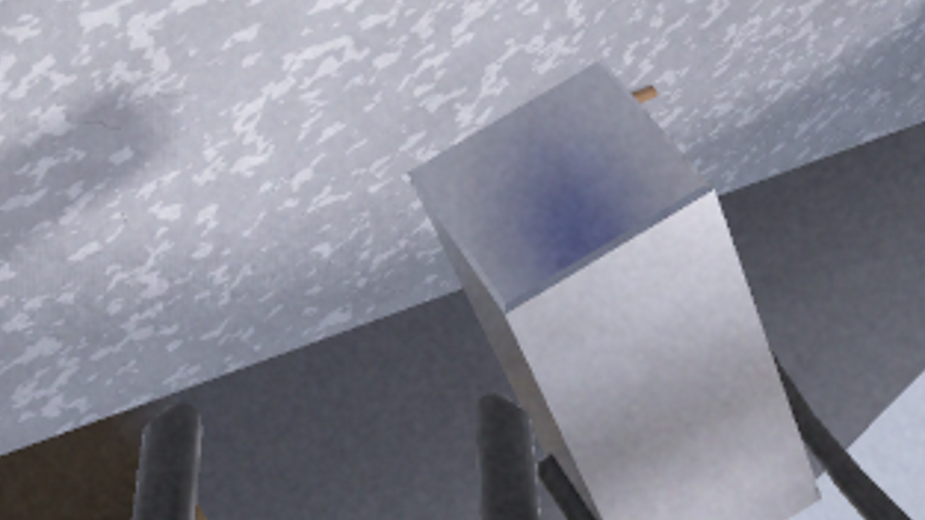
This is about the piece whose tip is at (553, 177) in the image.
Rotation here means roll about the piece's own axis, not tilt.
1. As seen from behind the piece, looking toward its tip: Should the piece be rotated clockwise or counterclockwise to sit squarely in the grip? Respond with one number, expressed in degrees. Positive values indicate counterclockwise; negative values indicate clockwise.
-5
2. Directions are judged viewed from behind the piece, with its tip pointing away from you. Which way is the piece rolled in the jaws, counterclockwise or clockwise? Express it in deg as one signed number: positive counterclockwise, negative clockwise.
5
